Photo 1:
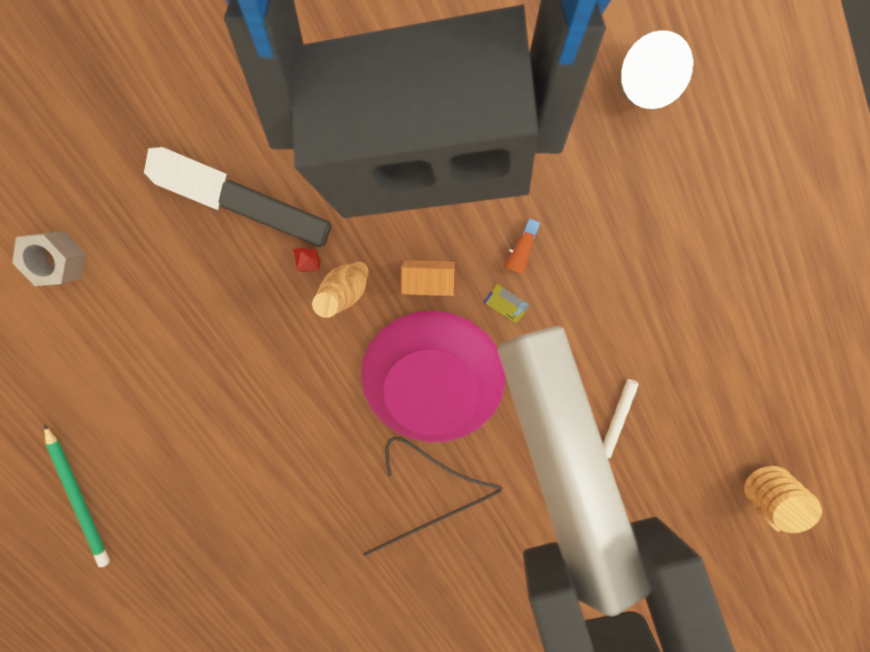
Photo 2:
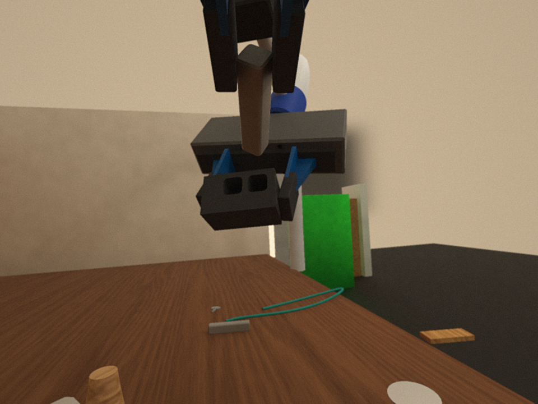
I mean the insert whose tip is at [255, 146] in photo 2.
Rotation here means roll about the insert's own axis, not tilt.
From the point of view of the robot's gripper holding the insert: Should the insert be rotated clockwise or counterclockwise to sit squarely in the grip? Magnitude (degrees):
counterclockwise, 29 degrees
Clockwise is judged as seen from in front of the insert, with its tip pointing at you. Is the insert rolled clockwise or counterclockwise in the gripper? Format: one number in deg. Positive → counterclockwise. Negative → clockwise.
29
